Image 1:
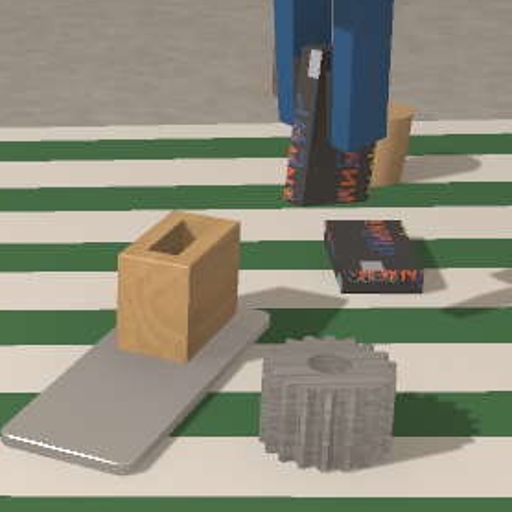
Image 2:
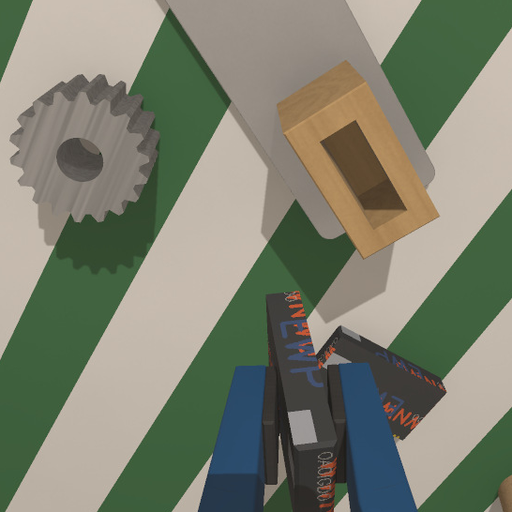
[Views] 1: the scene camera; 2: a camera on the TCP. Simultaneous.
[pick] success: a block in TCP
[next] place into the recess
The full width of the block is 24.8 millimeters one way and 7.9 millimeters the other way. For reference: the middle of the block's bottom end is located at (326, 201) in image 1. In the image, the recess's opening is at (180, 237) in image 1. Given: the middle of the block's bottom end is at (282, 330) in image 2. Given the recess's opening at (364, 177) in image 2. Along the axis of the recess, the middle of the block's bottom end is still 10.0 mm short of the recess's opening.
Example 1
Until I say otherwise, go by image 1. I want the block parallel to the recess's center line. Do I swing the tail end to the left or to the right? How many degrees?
Left, 3.9°
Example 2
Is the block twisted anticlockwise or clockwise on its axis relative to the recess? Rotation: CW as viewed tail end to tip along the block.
Clockwise
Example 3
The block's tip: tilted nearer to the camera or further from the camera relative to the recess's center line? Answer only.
Nearer
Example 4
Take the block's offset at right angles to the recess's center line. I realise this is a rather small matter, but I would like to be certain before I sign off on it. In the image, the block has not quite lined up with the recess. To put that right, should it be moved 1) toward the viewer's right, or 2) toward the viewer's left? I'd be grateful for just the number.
2
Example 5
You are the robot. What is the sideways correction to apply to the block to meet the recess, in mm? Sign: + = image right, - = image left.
-40.4 mm
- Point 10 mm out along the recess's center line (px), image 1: (181, 204)
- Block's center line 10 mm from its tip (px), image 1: (330, 167)
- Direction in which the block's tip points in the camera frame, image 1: [-0.06, 0.96, 0.27]
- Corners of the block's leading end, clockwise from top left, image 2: (268, 294), (295, 291), (295, 362), (271, 365)
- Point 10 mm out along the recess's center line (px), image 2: (372, 192)
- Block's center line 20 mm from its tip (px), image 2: (295, 390)
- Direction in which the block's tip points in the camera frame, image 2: [-0.14, -0.57, 0.81]
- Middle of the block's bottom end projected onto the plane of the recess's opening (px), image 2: (280, 308)
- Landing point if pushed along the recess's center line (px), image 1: (323, 234)
